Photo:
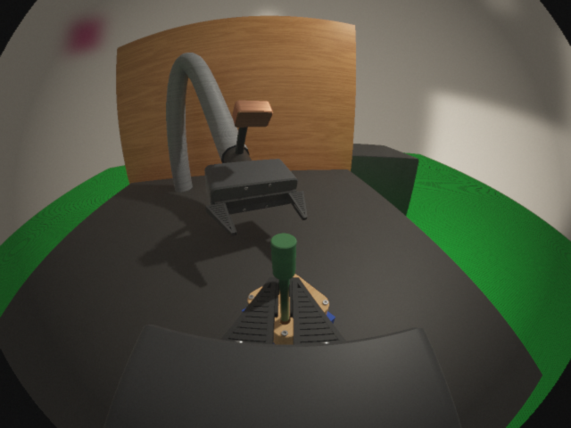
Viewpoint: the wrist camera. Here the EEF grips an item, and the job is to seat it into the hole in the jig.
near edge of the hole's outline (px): [284, 324]
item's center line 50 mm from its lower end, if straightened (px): [283, 274]
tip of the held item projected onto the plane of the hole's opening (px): [284, 319]
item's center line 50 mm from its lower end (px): [284, 275]
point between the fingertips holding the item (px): [284, 280]
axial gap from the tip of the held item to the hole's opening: 2.0 mm

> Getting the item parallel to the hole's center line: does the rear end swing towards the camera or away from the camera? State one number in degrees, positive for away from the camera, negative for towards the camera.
0

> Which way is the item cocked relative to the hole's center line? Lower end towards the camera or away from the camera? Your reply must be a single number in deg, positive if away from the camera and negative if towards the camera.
0
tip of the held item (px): [284, 318]
